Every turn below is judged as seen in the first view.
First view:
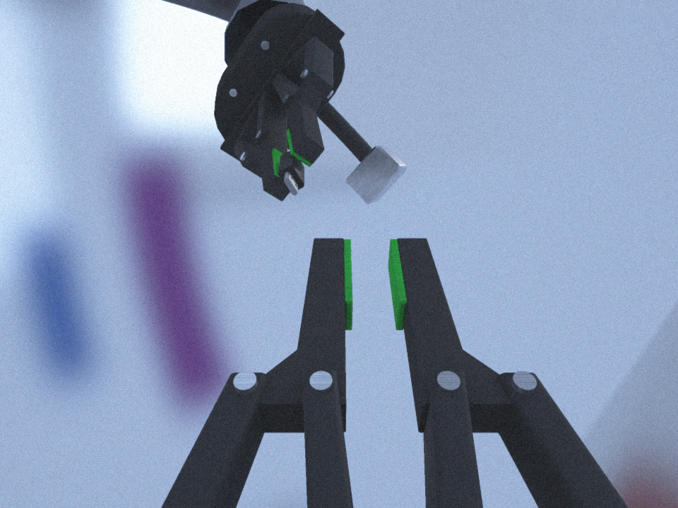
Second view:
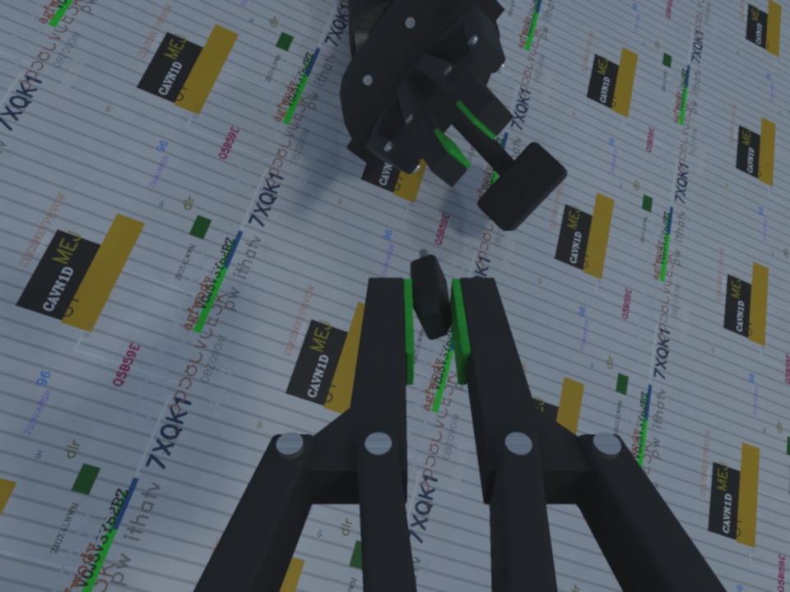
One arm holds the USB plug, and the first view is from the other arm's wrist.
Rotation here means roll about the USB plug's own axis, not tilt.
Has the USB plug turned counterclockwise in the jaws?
No
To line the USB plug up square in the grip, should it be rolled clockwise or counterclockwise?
Counterclockwise
